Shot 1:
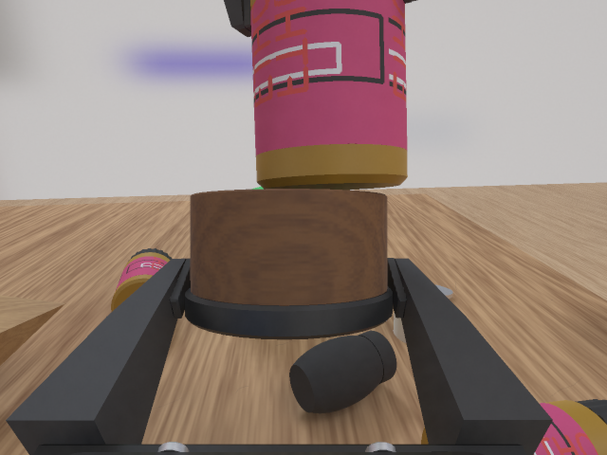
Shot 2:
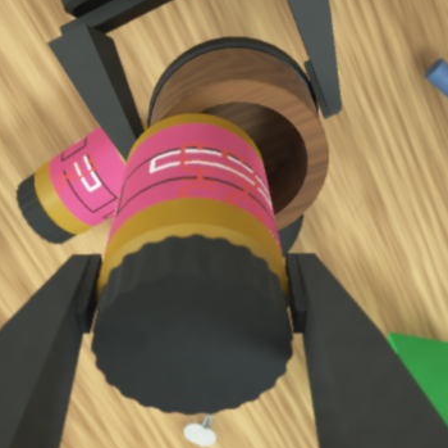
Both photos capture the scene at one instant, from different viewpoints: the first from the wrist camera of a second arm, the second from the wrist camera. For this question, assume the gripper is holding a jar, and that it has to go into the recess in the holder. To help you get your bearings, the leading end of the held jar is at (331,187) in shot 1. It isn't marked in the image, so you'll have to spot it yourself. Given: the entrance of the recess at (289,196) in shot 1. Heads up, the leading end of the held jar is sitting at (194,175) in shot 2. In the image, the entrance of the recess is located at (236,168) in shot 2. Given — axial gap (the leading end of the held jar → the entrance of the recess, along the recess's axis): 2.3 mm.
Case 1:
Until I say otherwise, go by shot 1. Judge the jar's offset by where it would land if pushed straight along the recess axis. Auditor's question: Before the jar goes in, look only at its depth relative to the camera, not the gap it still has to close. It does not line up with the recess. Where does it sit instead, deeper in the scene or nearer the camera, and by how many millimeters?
Nearer the camera, 4.3 mm

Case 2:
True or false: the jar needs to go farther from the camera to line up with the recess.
True

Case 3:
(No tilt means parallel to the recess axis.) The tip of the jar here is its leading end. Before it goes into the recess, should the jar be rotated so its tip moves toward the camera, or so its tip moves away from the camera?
It should be rotated so its tip moves toward the camera.

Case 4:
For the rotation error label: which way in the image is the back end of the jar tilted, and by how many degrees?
Left, 2°

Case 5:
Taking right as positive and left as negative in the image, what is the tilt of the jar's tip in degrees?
2°

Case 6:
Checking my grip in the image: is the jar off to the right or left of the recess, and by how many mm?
Right, 12.2 mm

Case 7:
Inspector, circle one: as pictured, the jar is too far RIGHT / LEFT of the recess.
Right
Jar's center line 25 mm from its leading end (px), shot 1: (329,98)
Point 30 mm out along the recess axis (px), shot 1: (289,95)
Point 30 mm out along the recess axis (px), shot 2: (241,226)
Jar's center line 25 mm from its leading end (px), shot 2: (194,221)
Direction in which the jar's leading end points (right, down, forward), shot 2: [-0.01, -0.57, 0.82]
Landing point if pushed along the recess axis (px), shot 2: (195,171)
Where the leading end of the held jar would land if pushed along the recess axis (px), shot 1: (331,195)
